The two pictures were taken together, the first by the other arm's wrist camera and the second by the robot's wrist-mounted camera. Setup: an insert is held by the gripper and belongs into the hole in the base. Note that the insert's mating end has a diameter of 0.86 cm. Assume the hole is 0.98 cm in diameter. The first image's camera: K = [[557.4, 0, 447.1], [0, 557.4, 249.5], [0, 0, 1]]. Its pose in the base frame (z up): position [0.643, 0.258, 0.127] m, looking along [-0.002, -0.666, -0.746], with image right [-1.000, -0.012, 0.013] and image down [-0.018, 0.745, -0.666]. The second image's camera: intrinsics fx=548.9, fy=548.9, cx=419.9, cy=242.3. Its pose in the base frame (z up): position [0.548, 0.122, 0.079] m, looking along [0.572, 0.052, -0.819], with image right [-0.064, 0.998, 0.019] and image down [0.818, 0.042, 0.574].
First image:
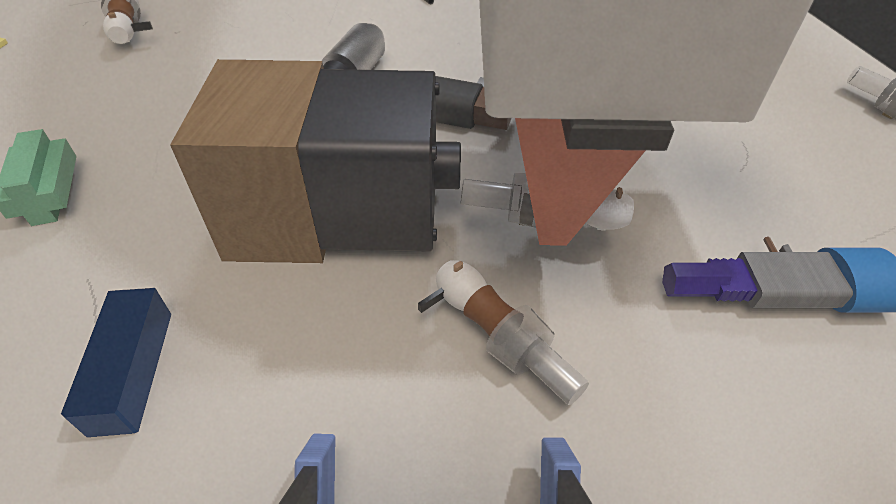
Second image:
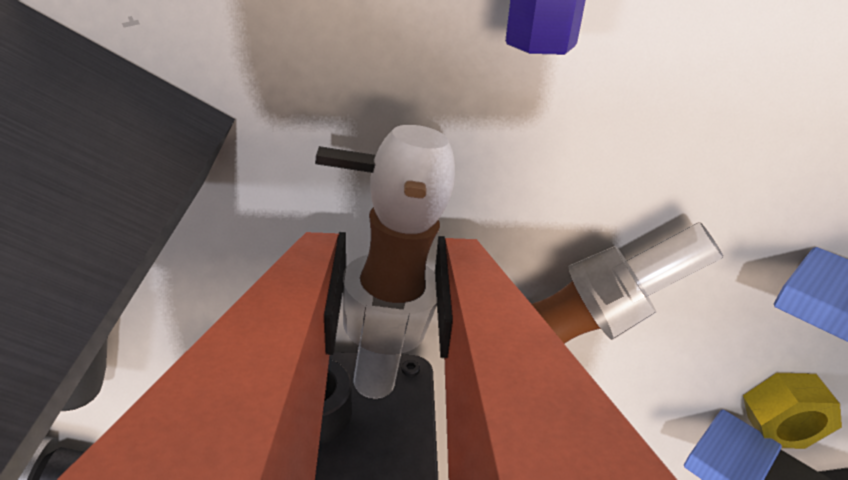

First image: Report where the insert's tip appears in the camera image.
(462, 191)
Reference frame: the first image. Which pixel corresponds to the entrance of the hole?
(460, 165)
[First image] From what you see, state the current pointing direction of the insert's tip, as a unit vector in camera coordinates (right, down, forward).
[-0.99, -0.13, 0.05]
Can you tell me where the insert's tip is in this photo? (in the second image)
(373, 383)
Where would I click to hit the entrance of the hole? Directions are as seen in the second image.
(312, 384)
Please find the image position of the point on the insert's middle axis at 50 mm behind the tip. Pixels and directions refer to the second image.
(414, 168)
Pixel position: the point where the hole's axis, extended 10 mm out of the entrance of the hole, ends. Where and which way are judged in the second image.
(309, 351)
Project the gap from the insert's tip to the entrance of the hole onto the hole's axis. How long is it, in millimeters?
1 mm
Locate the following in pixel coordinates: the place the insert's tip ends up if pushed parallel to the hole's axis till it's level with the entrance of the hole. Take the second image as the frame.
(373, 385)
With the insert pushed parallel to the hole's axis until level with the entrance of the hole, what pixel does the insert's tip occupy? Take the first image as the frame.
(460, 191)
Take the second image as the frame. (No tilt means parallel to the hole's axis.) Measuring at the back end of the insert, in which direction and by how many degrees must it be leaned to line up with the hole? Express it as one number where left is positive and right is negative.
+7°
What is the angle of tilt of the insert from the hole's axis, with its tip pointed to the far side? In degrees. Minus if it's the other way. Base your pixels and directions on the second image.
-1
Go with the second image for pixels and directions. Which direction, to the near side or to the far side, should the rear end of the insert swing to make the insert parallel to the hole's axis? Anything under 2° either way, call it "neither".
neither
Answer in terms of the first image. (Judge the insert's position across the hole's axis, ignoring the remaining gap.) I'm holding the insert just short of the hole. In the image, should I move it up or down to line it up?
up
